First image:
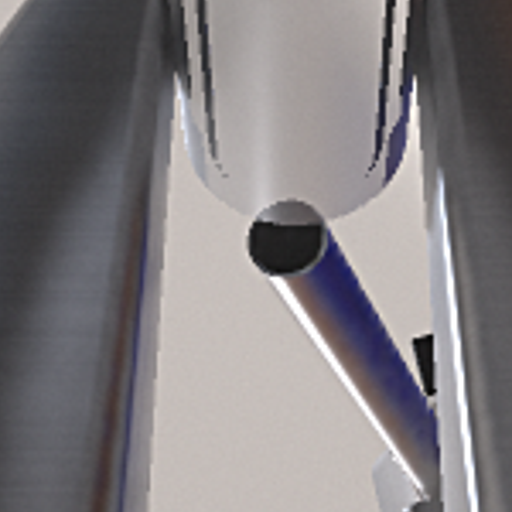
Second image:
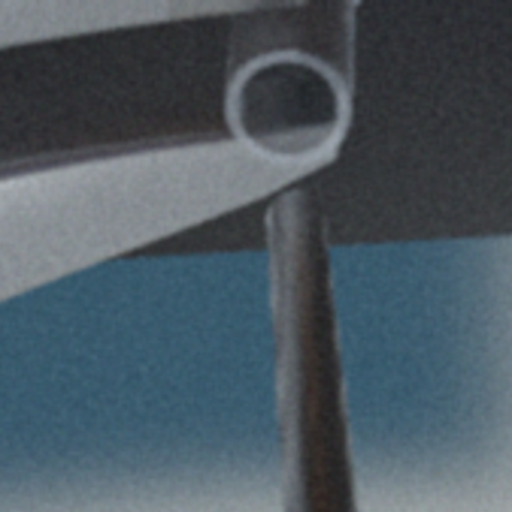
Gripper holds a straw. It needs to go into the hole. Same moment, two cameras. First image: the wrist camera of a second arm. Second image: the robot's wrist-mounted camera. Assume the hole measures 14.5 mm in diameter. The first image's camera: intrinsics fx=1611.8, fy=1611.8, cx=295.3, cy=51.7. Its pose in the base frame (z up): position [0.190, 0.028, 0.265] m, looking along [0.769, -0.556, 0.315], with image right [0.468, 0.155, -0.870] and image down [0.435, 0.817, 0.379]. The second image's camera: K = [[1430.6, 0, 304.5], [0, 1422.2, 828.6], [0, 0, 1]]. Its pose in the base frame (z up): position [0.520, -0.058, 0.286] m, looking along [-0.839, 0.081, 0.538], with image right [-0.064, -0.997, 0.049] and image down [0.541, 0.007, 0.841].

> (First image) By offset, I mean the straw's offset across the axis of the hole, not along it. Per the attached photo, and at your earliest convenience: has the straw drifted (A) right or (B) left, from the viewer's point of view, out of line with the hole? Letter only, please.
B

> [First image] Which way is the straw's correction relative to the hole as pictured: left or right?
Right

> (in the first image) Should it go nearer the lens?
Yes

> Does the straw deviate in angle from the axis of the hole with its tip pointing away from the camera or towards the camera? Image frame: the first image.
towards

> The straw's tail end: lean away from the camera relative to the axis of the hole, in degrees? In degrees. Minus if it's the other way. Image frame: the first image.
7

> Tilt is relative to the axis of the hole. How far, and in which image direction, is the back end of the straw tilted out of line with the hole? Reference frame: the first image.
12° to the right

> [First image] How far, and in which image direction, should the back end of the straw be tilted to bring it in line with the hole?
12° to the left
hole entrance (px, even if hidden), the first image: (295, 128)
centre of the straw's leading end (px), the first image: (287, 239)
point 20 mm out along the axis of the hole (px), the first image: (295, 242)
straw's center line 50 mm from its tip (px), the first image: (377, 378)
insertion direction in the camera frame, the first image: [0.00, -0.56, -0.83]
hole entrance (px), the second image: (287, 109)
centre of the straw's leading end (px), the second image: (296, 218)
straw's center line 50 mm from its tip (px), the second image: (313, 417)
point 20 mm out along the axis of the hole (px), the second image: (281, 202)
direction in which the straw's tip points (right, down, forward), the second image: [-0.04, -0.73, 0.68]
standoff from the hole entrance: 23 mm
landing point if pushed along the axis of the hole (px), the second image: (301, 112)
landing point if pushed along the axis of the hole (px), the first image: (286, 109)
